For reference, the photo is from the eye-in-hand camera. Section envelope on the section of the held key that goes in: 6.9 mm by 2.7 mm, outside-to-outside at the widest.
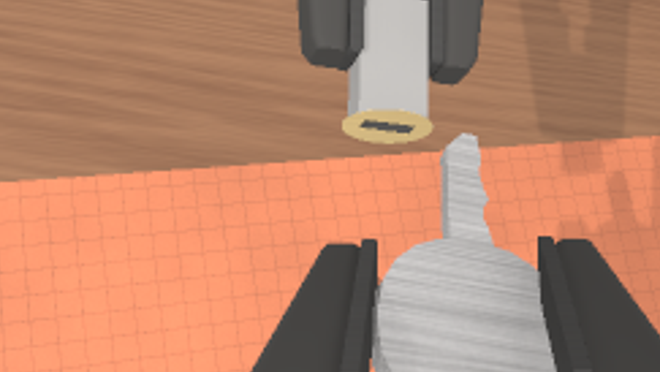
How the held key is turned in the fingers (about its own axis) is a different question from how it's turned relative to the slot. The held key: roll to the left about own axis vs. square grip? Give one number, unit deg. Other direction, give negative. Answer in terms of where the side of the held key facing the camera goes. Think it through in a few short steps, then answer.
Across its tip, its midline runs from (459, 138) to (472, 141)
Square in the fingers, that would run from (458, 140) to (473, 139)
So it's rolled about 20° to the right
=> -20
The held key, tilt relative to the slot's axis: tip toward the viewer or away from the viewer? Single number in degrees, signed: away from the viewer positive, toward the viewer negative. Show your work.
If it were straight, the held key would be seen about 69° from end-on
It's seen about 52° from end-on
Its tail end leans 69 - 52 = 17° toward the viewer, so its tip points away from the viewer
=> 17
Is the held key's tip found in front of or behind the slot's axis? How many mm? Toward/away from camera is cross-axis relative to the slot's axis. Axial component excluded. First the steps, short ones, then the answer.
Tip at (465, 139), slot at (387, 126)
Gap along the axis ≈ 0.6 mm
Pushed straight in, it lands at (465, 136)
Its miss has a component of 9.3 px away from the viewer
Scale that way ≈ 2.55 px/mm
Offset = 9.3 / 2.55 = 3.6 mm
=> Behind, 3.6 mm
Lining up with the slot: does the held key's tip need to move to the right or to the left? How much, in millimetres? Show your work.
Tip at (465, 139), slot at (387, 126)
Gap along the axis ≈ 0.6 mm
Pushed straight in, it lands at (465, 136)
Its miss has a component of 78.7 px to the right
Scale that way ≈ 6.99 px/mm
Offset = 78.7 / 6.99 = 11.3 mm
=> Left, 11.3 mm
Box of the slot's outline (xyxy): [358, 119, 415, 133]
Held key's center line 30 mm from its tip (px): (473, 324)
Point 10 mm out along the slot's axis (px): (386, 194)
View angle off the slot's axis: 68°
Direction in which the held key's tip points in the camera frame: [-0.01, -0.77, 0.64]
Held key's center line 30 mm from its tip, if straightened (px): (468, 348)
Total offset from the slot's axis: 11.8 mm
